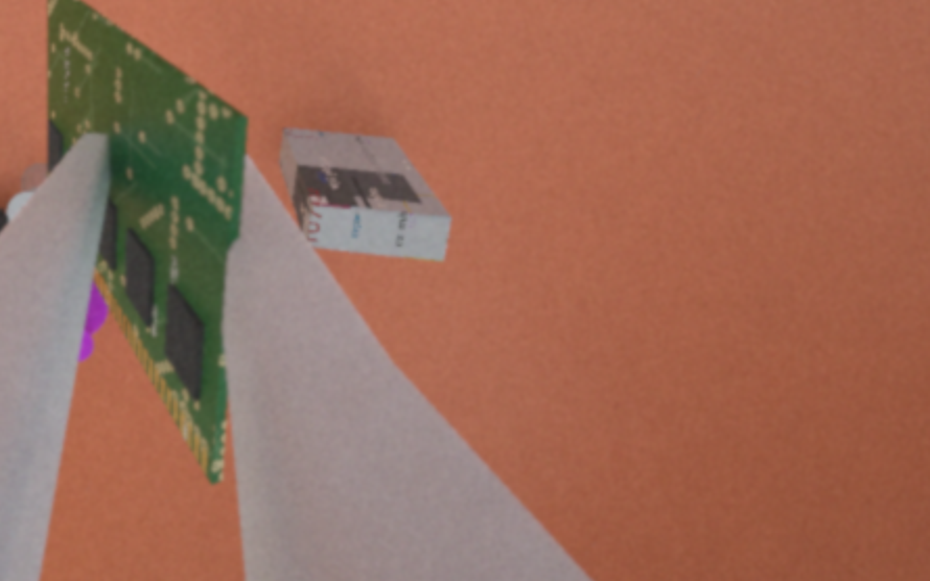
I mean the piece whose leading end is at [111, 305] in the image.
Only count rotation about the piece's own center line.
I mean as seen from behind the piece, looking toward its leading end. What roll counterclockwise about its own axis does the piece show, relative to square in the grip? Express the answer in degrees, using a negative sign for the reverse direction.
28

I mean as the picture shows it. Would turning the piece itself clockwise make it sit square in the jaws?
Yes

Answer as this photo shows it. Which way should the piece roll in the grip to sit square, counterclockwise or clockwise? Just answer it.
Clockwise

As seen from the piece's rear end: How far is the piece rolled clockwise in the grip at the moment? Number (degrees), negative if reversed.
-28
